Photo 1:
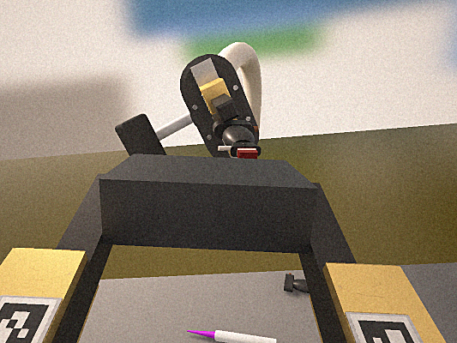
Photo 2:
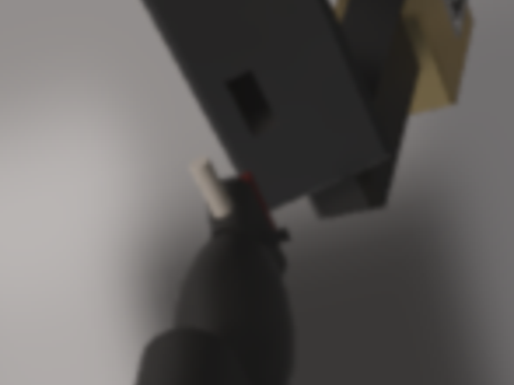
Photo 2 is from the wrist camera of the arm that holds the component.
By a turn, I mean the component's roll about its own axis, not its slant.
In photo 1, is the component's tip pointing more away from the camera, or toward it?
Toward

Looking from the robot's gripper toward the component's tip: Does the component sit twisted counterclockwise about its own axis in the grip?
Yes

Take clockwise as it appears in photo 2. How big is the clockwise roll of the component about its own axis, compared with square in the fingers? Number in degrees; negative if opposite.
-26

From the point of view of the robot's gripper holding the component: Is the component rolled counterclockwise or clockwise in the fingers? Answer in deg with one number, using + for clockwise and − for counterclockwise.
-26
